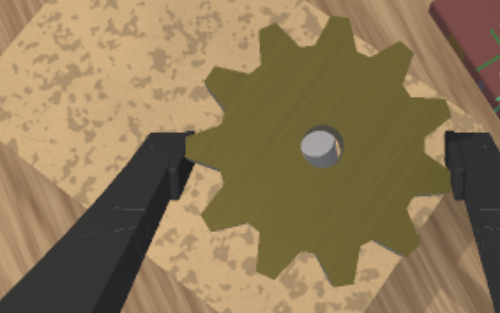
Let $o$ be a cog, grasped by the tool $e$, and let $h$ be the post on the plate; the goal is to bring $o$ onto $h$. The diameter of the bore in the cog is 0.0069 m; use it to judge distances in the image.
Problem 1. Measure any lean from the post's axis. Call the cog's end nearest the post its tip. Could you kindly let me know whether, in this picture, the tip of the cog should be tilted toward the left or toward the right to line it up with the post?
The tip should be tilted toward the right.
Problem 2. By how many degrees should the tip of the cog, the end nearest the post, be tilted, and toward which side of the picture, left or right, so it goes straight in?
6° to the right
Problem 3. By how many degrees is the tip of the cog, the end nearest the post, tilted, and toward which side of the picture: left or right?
6° to the left
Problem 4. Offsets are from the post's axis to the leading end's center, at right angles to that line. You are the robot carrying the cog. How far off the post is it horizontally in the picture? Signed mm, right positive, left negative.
+0.9 mm
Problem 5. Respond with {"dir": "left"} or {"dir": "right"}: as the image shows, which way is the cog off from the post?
{"dir": "right"}
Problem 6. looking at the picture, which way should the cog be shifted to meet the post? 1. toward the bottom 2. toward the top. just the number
2
